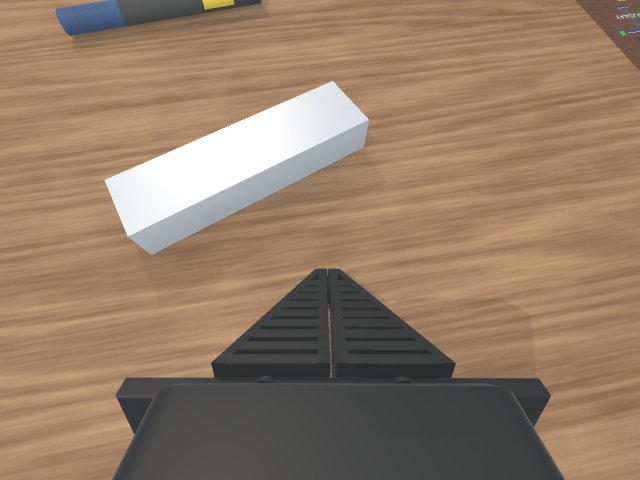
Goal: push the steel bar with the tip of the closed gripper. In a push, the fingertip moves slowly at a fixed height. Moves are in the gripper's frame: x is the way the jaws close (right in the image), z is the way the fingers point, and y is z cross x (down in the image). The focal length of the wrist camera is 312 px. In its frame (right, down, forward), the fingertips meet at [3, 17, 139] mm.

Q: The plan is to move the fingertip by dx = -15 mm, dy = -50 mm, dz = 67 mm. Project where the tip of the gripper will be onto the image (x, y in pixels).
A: [299, 134]

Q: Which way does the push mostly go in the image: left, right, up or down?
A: up

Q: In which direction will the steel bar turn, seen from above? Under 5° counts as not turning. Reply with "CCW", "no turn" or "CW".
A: CCW
